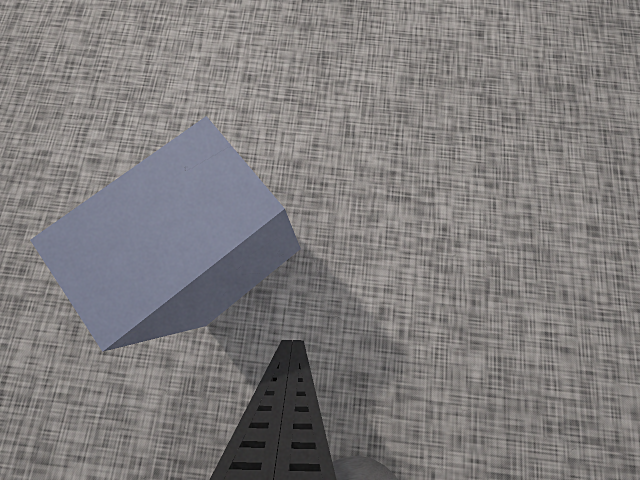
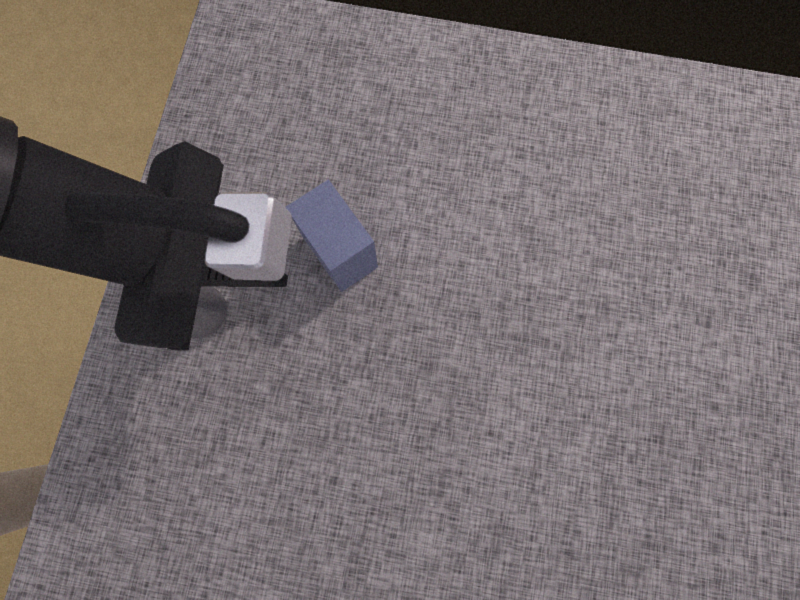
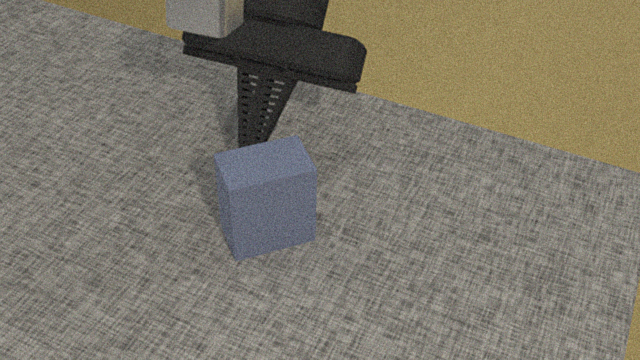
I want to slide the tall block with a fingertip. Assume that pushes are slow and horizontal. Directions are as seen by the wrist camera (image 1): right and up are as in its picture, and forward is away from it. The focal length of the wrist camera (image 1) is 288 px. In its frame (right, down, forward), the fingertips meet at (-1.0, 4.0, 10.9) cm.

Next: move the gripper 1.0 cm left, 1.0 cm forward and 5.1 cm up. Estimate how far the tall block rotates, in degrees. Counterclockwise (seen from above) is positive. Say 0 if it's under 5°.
27

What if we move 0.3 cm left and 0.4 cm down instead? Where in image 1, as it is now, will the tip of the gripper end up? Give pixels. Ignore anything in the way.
(286, 355)

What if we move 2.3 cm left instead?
(231, 345)

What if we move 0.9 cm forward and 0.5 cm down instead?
(295, 348)
